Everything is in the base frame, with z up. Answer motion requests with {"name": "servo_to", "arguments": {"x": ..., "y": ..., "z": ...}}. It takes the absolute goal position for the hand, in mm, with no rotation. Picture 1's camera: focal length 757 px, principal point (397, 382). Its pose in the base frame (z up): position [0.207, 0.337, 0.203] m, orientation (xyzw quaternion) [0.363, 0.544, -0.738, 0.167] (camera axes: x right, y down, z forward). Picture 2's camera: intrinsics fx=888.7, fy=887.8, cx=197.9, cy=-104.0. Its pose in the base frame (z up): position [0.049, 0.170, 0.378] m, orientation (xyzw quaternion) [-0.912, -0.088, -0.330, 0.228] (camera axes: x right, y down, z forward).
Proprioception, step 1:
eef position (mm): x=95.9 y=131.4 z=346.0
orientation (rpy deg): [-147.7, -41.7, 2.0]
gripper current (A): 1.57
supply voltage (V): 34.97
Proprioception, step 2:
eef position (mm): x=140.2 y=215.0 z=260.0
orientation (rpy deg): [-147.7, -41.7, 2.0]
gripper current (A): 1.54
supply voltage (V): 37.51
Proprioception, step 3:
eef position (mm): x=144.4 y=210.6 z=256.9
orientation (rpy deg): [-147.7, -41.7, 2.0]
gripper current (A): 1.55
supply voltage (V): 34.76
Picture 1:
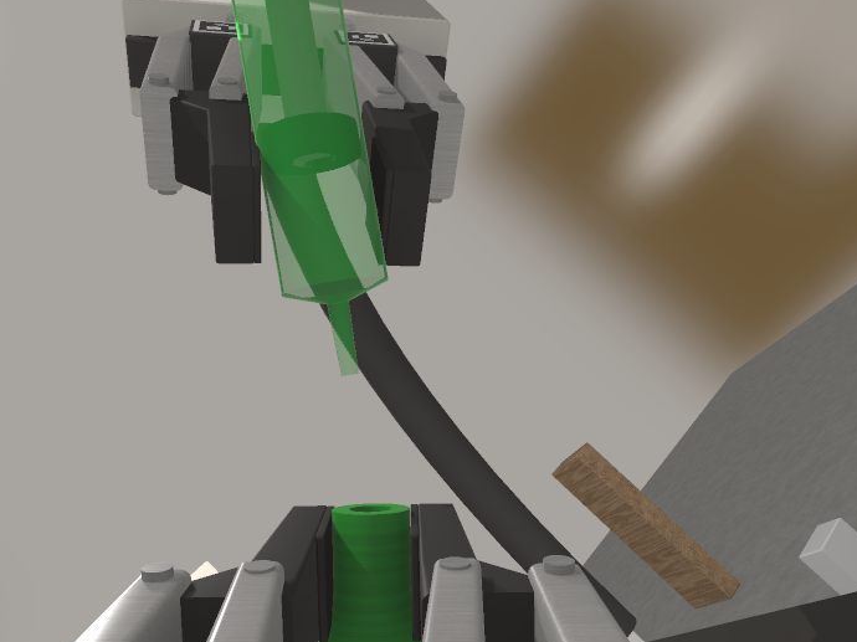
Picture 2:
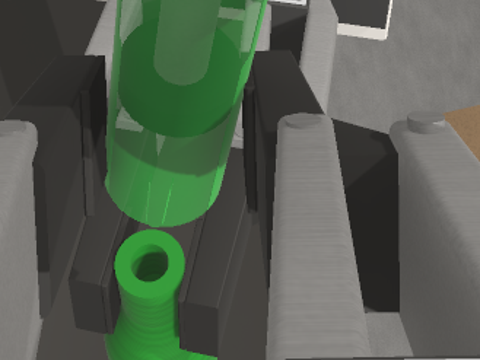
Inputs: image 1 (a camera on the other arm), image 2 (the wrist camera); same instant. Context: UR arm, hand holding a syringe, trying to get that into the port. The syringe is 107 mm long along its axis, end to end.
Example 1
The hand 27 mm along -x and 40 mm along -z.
{"name": "servo_to", "arguments": {"x": 117.4, "y": 210.6, "z": 216.9}}

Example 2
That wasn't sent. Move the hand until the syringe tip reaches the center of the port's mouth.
{"name": "servo_to", "arguments": {"x": 159.6, "y": 205.4, "z": 235.3}}
